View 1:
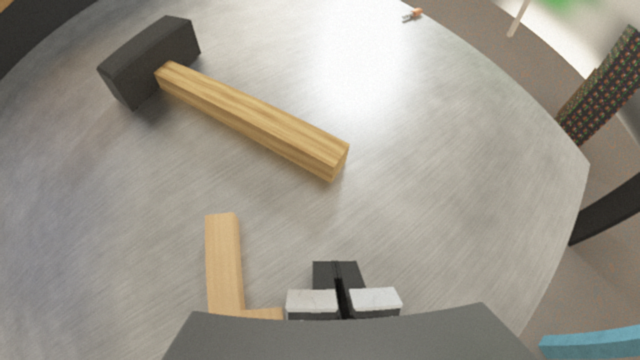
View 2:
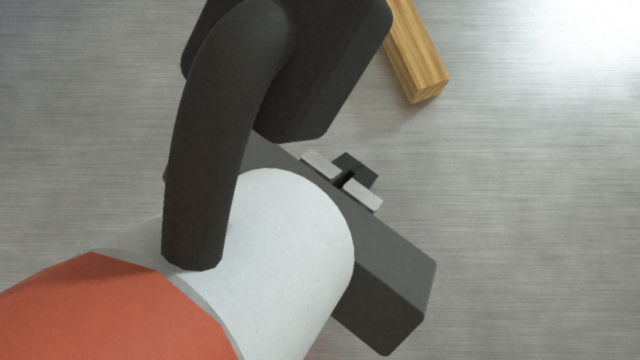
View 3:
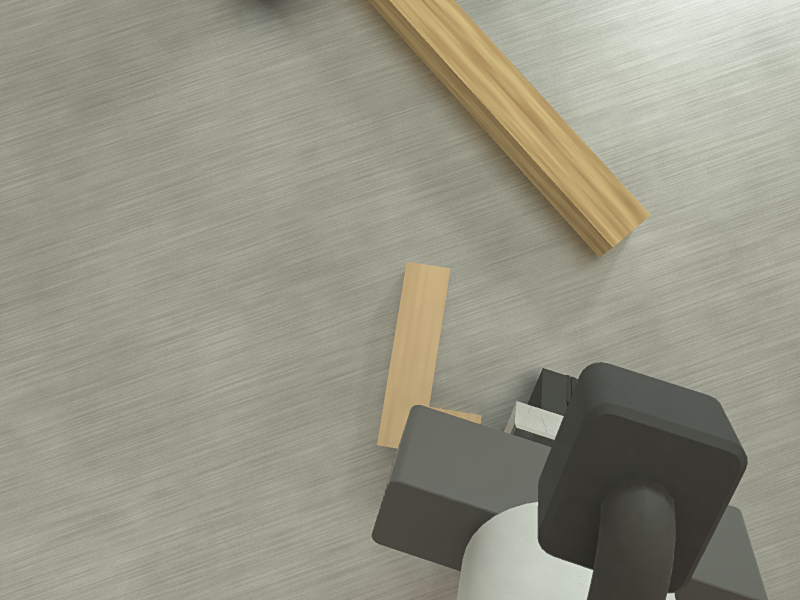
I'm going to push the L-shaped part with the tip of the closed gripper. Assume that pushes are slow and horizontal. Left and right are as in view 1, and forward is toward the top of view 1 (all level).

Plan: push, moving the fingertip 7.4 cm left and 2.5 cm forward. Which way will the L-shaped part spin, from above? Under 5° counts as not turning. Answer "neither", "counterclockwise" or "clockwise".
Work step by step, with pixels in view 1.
The push goes from (333, 275) to (216, 231).
In view 1, it goes mostly left.
The center of mass is at (232, 288).
The push's line passes above the center of mass.
Pushing left, above the center of mass, turns it counterclockwise.
Answer: counterclockwise

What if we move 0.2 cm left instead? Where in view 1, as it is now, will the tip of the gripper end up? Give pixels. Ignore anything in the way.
(330, 275)

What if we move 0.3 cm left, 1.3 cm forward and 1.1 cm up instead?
(329, 251)

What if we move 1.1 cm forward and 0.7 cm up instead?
(334, 255)

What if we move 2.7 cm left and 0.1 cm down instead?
(288, 275)

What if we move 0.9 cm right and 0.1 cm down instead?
(349, 275)

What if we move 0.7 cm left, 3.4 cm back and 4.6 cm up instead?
(327, 344)

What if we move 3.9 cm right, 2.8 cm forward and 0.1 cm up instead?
(394, 229)
